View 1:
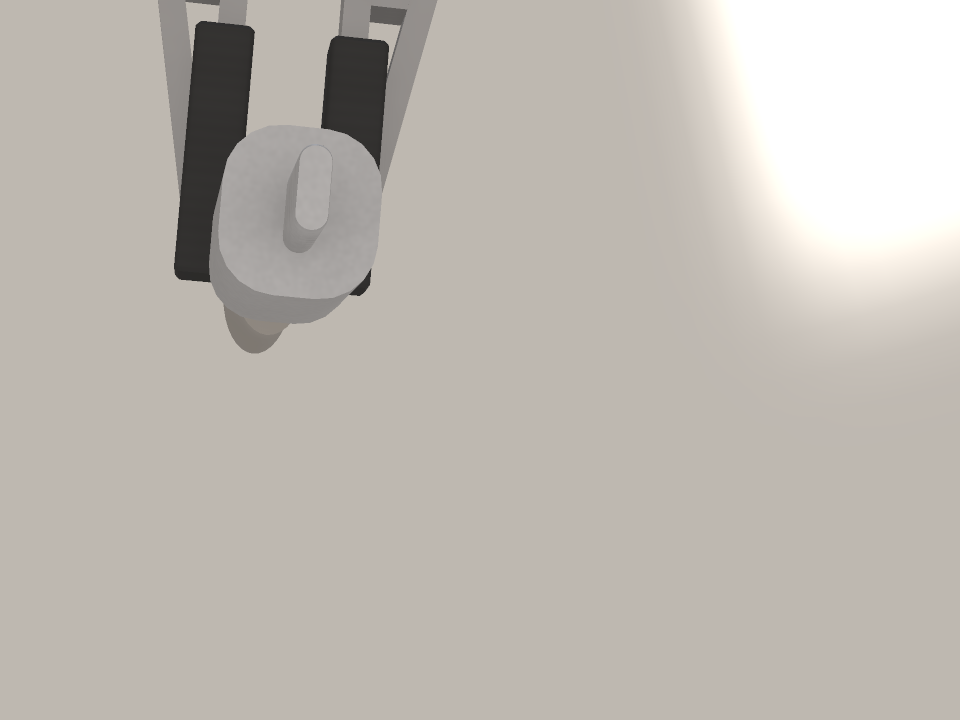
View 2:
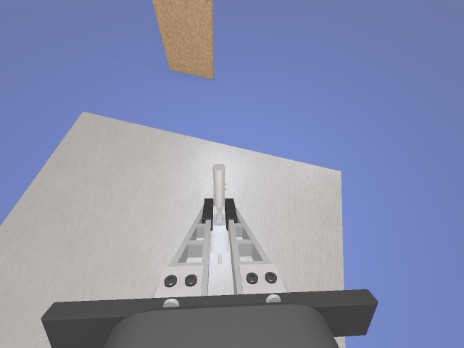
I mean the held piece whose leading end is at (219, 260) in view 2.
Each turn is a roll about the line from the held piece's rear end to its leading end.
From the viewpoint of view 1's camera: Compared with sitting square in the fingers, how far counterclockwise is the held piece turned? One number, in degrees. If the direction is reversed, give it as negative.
0
